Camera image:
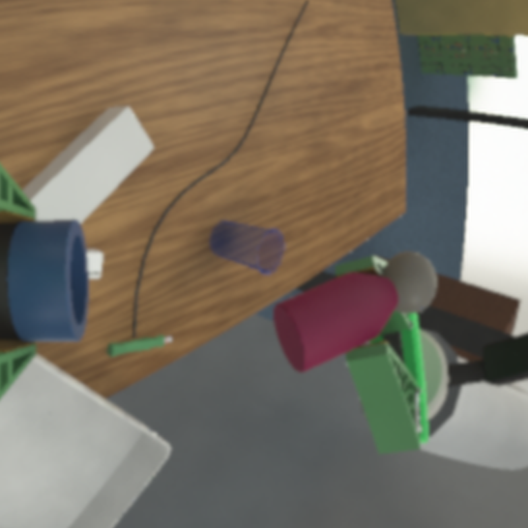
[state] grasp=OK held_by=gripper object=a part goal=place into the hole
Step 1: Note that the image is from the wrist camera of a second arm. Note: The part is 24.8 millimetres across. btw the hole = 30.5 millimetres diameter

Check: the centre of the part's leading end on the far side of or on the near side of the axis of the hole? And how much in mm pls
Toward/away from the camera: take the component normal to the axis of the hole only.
Hard to tell from this view: probably between 1.0 mm to the near side and 15.0 mm to the far side. A closer look or another angle would help.
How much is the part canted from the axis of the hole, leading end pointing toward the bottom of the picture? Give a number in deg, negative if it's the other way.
19.5
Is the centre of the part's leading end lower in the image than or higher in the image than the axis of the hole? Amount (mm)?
lower, 20.7 mm
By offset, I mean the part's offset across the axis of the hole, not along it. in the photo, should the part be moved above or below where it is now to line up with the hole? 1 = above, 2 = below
1
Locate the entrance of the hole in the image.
(79, 280)
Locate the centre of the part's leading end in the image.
(288, 338)
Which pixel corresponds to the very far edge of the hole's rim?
(86, 282)
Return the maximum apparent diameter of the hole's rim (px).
90 px
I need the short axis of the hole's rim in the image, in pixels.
16 px
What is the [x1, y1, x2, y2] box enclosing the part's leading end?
[273, 305, 304, 371]
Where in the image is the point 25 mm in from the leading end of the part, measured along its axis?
(348, 311)
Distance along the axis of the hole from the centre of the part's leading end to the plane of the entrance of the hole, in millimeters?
71.1 mm
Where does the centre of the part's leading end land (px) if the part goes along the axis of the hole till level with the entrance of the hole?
(81, 341)
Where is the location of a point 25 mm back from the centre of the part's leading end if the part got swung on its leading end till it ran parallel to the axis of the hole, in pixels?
(355, 336)
